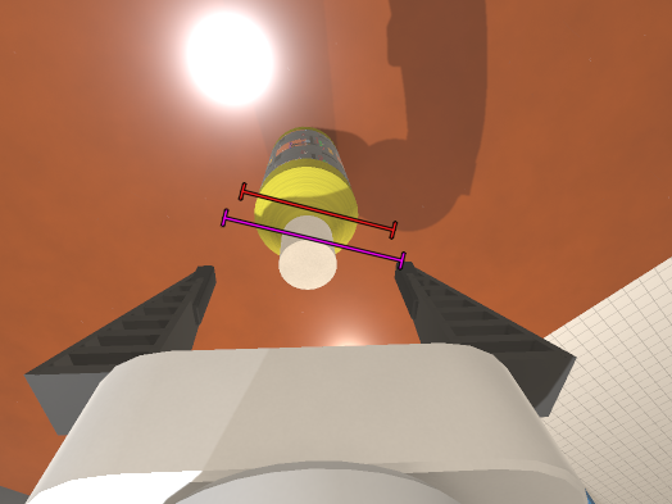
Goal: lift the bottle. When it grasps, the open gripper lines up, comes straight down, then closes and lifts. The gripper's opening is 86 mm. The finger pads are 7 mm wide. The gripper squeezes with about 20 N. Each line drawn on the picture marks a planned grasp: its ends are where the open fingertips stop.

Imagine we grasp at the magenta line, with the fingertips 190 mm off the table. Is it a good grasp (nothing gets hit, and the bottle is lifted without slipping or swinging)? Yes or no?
No
